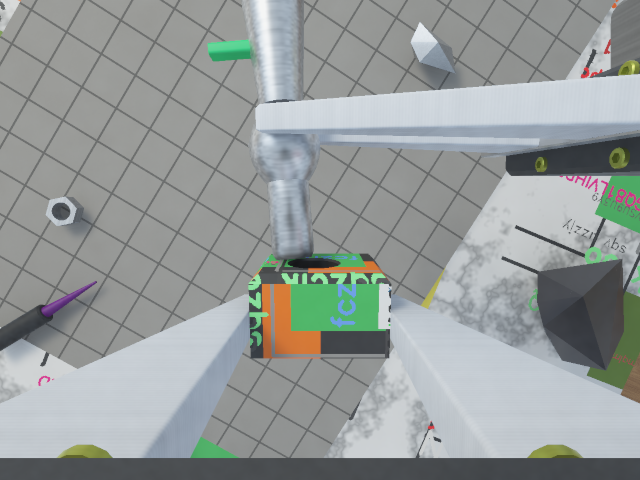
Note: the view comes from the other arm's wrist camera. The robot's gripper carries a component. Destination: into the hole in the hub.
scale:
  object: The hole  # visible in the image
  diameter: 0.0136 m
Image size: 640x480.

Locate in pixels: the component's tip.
(293,258)

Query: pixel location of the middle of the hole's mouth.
(314,262)

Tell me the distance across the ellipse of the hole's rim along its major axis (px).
49 px

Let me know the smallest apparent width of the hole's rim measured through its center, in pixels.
10 px

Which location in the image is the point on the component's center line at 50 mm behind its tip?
(279,82)

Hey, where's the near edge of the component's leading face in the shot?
(293,258)

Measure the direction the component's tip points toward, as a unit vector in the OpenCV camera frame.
[0.08, 1.00, 0.00]

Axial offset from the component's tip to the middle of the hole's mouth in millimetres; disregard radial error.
0.9 mm

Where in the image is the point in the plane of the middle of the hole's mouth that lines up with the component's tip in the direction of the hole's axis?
(293,261)

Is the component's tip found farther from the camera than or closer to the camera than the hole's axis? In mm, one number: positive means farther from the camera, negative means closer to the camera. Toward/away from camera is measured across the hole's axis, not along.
+2.7

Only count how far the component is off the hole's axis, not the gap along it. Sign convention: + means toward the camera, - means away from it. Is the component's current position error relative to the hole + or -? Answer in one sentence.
The error is -.

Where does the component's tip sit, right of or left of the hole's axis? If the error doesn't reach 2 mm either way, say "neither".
Left

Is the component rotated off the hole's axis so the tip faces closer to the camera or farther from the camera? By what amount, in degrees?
Closer, 8°

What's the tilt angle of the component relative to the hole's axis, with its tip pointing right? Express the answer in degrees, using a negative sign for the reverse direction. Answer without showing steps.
+4

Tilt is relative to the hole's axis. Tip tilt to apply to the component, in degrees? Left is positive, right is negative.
+4°

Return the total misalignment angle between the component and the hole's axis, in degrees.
9°
